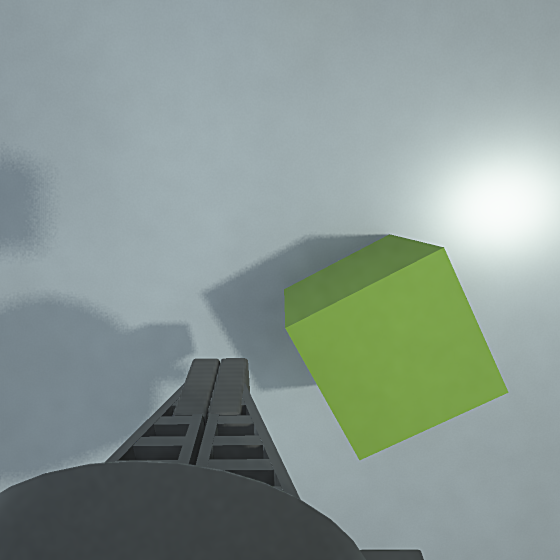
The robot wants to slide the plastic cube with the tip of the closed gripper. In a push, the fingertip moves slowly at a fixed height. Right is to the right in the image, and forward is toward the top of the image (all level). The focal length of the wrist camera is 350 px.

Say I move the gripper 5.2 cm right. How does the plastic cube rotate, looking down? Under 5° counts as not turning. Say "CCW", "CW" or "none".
CCW
